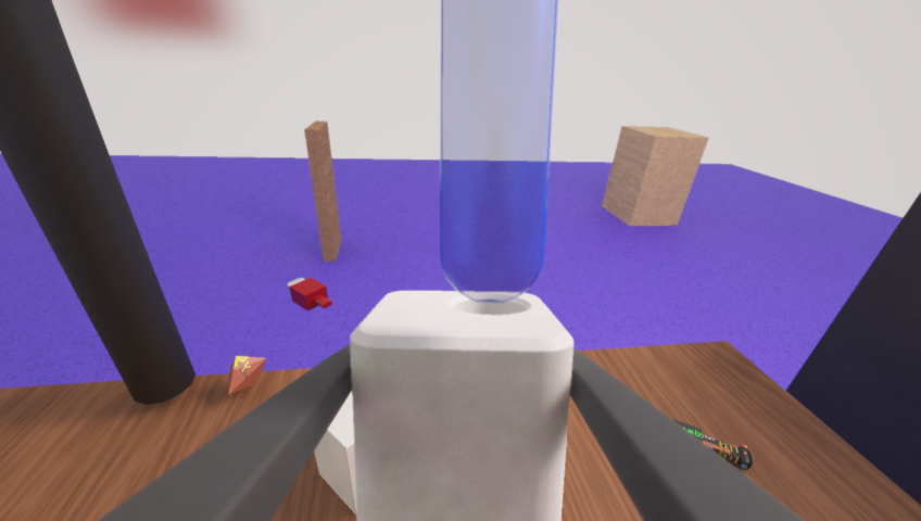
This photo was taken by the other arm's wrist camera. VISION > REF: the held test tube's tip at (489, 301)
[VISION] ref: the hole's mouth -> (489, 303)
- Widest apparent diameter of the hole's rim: 73 px
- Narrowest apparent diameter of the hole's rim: 19 px
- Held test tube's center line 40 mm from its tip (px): (497, 52)
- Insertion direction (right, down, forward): [-0.01, 0.98, 0.17]
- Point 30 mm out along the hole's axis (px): (493, 184)
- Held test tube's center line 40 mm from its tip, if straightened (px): (497, 52)
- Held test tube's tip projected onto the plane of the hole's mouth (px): (488, 347)
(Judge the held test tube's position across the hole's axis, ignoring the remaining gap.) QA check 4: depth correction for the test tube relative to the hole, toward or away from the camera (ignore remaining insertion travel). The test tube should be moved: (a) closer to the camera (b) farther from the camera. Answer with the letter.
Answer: b
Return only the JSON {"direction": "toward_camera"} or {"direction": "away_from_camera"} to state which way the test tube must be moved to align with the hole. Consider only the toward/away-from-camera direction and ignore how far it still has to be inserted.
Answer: {"direction": "away_from_camera"}
